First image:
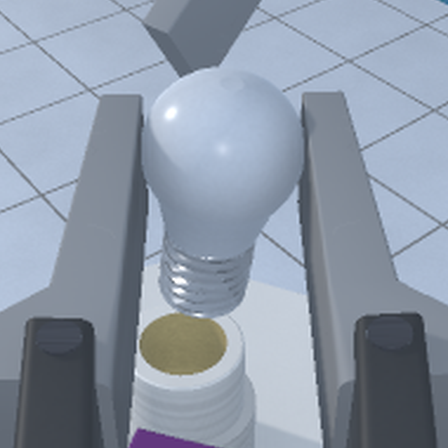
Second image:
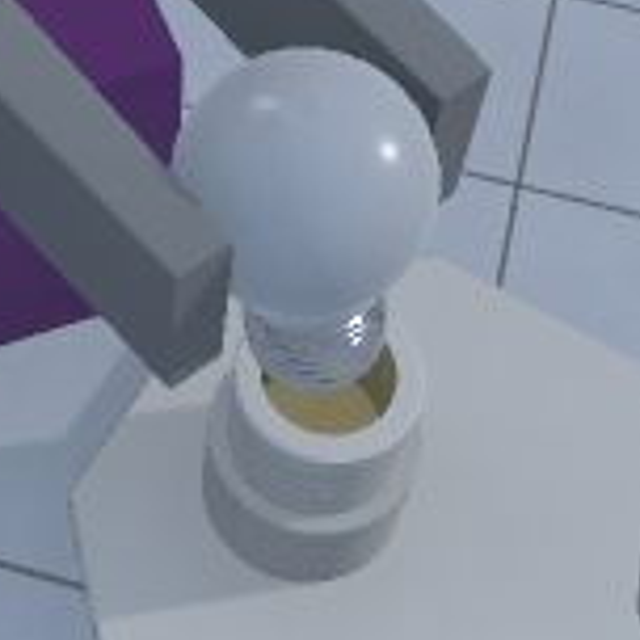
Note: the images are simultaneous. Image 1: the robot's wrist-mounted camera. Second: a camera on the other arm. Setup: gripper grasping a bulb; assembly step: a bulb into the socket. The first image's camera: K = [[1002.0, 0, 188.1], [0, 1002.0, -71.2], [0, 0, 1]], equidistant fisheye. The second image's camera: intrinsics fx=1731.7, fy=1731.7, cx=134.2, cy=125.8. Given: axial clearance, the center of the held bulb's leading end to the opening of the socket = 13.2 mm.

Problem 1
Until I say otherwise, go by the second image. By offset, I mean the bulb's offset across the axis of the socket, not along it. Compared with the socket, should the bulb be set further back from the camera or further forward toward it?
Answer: Further back
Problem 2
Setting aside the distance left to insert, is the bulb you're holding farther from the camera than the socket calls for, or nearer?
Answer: Nearer
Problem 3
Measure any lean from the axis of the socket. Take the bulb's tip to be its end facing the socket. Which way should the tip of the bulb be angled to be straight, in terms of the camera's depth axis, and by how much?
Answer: Toward the camera, 3°
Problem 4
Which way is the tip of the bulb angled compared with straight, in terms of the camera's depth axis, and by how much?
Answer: Away from the camera, 3°
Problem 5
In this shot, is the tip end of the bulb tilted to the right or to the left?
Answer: It's tilted to the right.
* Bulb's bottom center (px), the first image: (202, 287)
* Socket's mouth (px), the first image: (183, 342)
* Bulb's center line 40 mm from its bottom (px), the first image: (232, 83)
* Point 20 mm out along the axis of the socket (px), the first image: (179, 255)
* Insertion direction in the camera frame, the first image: [0.03, 0.91, 0.40]
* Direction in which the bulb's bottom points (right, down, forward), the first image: [-0.09, 0.88, 0.46]
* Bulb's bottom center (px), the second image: (314, 330)
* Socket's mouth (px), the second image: (328, 371)
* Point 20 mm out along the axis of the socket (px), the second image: (350, 280)
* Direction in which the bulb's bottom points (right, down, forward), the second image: [0.12, 0.53, 0.84]
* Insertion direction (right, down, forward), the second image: [-0.01, 0.56, 0.83]
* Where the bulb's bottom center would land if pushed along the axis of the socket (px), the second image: (302, 388)
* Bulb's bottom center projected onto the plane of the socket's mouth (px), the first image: (203, 343)
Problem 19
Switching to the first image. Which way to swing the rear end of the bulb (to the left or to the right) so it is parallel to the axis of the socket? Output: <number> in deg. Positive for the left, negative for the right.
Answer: 7
